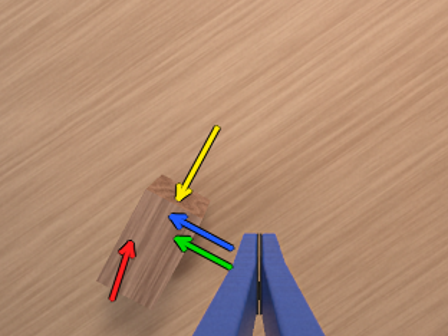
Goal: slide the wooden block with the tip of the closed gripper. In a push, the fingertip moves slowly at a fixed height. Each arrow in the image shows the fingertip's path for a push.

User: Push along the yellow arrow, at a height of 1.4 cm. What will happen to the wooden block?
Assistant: It slides along with almost no turn.
